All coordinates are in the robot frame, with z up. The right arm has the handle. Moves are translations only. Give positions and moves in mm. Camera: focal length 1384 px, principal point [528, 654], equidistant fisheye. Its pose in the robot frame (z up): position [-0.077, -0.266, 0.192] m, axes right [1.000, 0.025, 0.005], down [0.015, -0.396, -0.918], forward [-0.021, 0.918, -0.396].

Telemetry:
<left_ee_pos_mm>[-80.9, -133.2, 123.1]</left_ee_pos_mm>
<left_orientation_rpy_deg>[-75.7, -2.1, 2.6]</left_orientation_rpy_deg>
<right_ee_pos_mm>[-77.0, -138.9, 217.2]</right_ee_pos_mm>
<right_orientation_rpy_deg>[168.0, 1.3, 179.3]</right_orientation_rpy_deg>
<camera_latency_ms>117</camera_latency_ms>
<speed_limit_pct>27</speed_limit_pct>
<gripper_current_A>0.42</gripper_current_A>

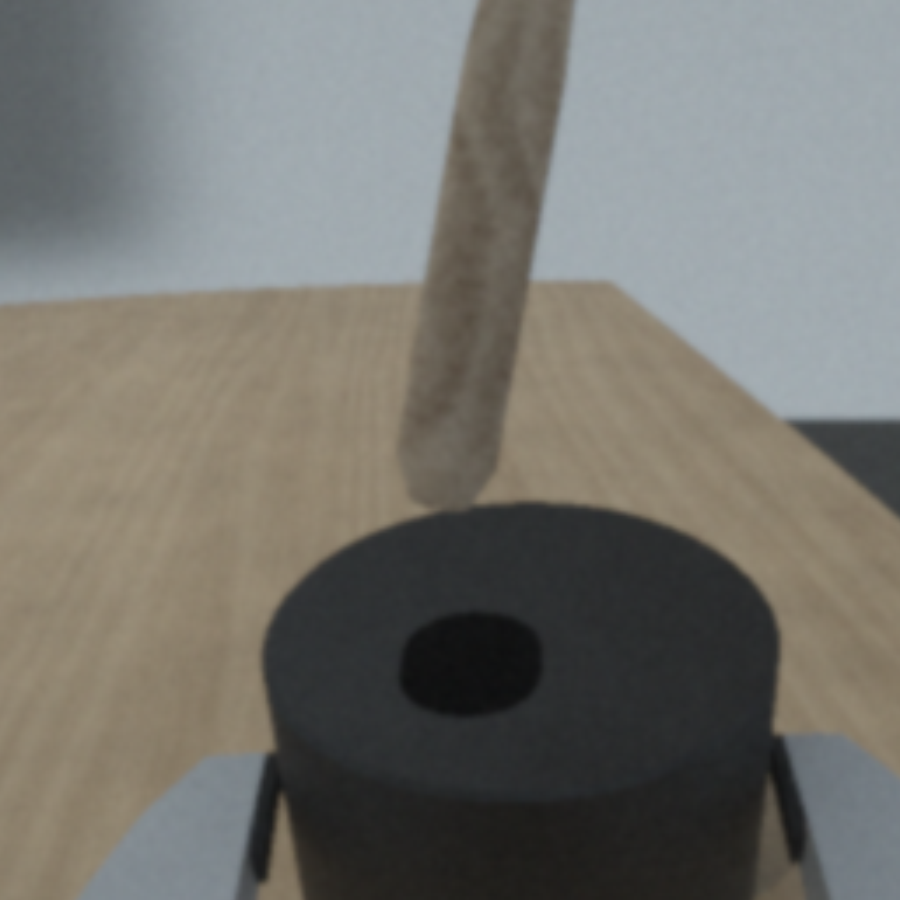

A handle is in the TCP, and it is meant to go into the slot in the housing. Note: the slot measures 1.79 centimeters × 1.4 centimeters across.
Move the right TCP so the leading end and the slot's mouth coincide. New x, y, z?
[-74.8, -132.4, 198.8]
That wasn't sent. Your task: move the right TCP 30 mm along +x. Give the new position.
[-47.0, -138.9, 217.2]
